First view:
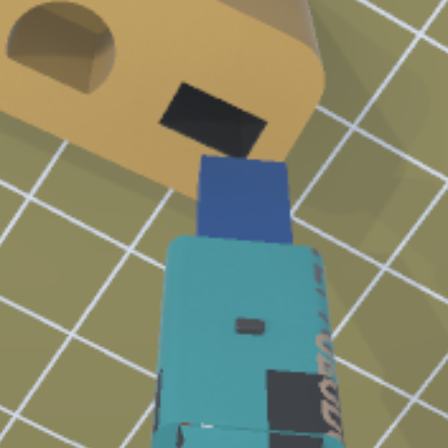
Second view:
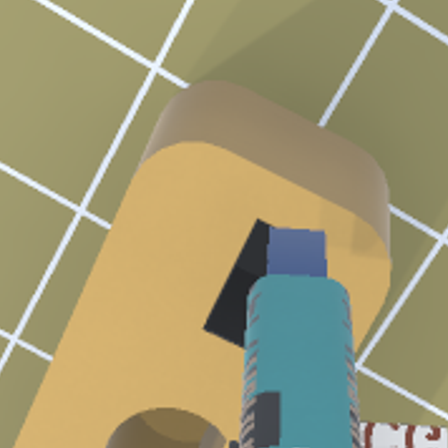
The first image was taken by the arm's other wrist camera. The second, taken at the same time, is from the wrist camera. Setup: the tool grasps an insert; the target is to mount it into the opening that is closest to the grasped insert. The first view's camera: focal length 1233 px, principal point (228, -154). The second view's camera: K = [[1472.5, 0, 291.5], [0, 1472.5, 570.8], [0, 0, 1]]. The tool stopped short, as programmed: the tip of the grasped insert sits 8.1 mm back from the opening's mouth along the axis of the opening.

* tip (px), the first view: (241, 174)
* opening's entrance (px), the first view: (213, 122)
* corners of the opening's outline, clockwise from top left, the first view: (183, 83), (266, 122), (242, 161), (160, 122)
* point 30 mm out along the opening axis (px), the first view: (216, 236)
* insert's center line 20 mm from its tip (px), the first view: (243, 261)
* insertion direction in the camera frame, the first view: [-0.03, -0.27, 0.96]
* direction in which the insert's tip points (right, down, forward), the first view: [0.00, -0.31, 0.95]
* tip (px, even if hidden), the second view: (293, 282)
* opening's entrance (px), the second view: (261, 290)
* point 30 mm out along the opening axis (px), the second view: (240, 410)
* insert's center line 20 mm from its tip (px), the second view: (293, 367)
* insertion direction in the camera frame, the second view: [0.05, -0.54, 0.84]
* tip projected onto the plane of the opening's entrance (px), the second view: (296, 255)
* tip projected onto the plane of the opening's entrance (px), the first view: (239, 146)
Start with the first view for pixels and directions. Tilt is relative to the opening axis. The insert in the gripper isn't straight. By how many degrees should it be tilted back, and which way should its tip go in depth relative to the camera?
3°, tip away from the camera
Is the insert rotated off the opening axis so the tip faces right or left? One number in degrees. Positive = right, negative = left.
2
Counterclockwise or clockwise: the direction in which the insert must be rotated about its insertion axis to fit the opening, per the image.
clockwise
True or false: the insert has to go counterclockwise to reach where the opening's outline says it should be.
False.
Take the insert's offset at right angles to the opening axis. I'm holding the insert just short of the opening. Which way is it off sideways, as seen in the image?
Right.
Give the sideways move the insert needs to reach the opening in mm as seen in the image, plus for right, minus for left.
-3.8 mm
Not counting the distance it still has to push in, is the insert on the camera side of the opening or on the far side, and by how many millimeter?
On the far side, 4.3 mm.
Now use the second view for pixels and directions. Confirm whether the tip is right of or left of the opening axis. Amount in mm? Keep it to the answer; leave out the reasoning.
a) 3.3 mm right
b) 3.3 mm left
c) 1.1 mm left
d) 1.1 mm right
a
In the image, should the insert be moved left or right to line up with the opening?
Left
